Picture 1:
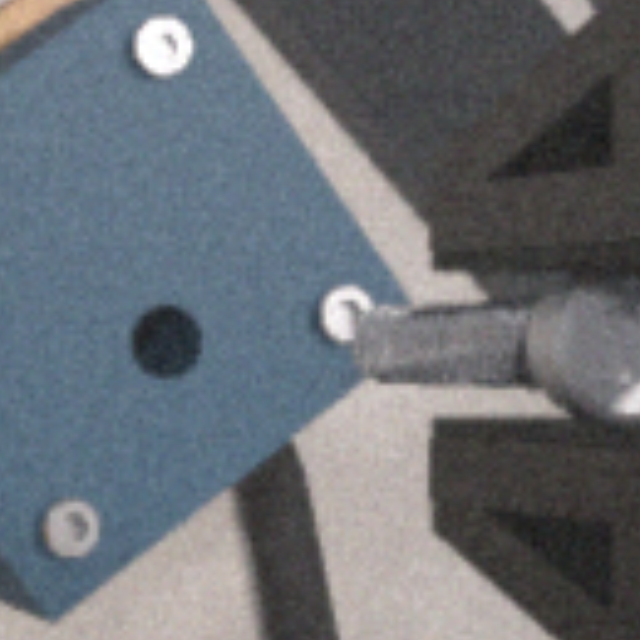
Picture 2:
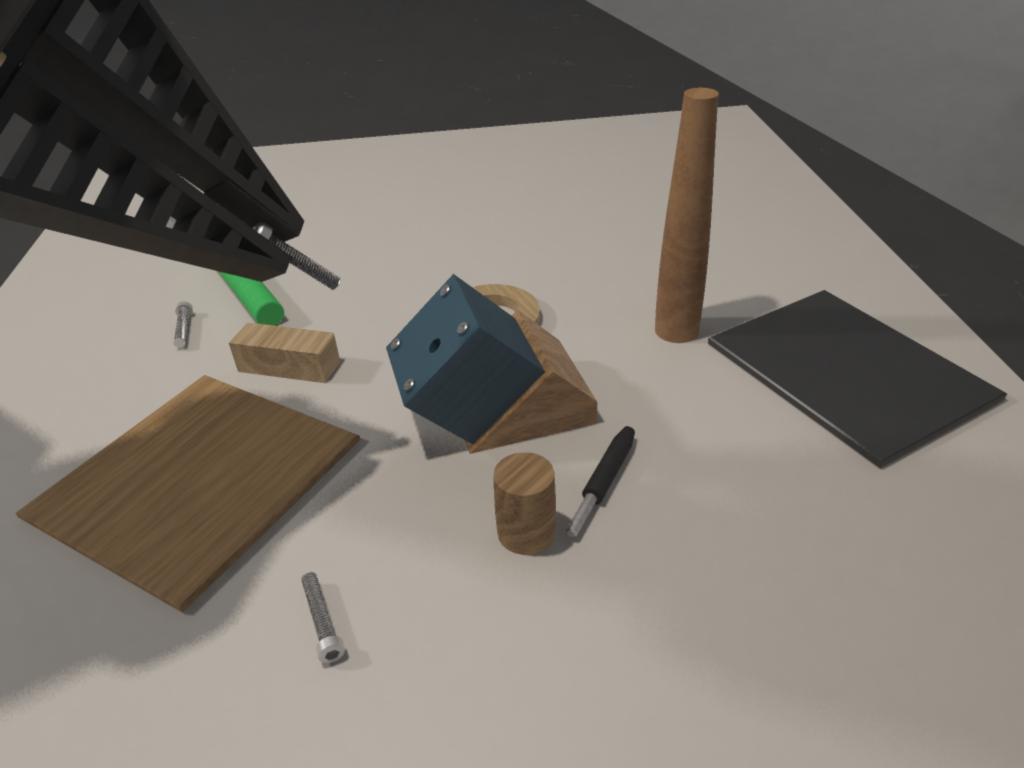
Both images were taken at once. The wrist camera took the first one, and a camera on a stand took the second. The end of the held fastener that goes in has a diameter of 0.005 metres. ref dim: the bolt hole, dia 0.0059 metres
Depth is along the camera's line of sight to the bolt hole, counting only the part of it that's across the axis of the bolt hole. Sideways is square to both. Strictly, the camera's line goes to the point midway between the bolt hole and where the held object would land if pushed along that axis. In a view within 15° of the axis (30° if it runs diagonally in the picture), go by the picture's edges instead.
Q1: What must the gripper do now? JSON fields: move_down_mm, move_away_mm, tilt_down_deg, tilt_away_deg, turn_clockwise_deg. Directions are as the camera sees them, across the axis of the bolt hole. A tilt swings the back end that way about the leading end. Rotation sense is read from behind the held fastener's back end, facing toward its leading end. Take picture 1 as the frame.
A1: {"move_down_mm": -0.2, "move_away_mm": 0.0, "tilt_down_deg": 0, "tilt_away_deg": 0, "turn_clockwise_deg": 0}
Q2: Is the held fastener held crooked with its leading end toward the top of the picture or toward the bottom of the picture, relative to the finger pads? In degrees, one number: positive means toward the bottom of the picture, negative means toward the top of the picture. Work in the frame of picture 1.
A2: 0
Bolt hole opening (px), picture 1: (166, 342)
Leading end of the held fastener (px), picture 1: (385, 344)
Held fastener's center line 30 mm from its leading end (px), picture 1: (629, 344)
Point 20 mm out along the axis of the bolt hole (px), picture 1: (255, 342)
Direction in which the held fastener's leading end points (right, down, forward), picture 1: [-0.21, 0.00, 0.98]
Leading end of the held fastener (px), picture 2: (336, 283)
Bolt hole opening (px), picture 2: (434, 345)
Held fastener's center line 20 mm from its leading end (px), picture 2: (283, 250)
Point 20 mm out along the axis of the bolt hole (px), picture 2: (391, 318)
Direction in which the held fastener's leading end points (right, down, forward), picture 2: [0.68, 0.44, 0.59]
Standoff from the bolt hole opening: 42.8 mm
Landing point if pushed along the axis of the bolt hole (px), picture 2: (434, 346)
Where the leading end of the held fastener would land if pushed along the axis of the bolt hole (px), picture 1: (166, 345)
